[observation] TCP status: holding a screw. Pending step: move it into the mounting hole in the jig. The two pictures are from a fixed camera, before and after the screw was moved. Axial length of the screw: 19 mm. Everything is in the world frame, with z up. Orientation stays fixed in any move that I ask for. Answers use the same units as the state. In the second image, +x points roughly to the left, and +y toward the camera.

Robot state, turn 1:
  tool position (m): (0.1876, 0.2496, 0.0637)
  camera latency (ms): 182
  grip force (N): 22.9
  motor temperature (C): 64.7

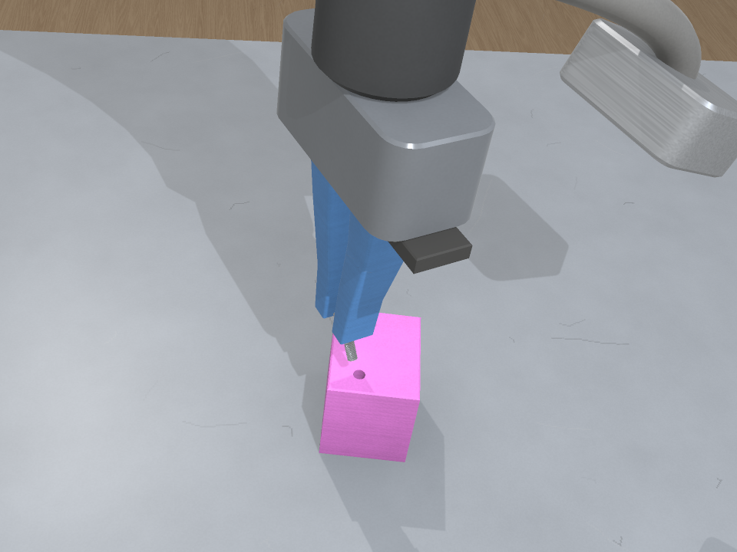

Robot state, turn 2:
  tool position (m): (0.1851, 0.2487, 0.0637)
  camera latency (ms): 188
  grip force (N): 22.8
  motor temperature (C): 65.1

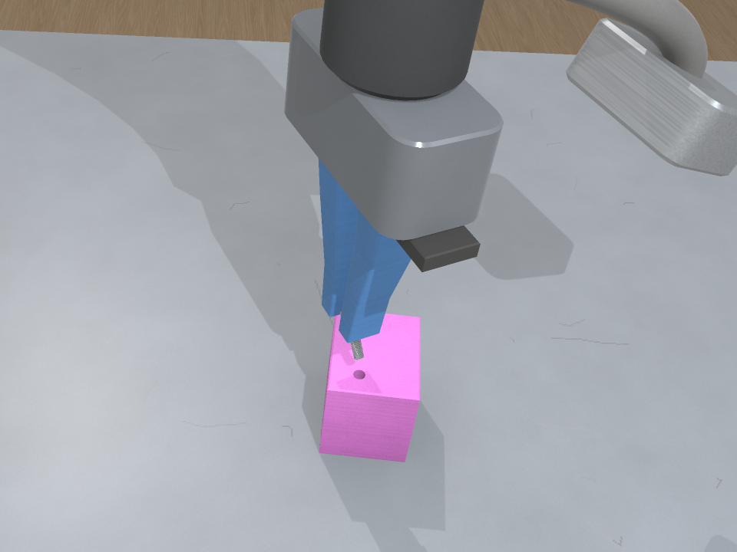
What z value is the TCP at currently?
0.0637 m
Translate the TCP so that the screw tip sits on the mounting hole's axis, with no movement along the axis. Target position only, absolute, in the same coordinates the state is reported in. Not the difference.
(0.1839, 0.2478, 0.0637)
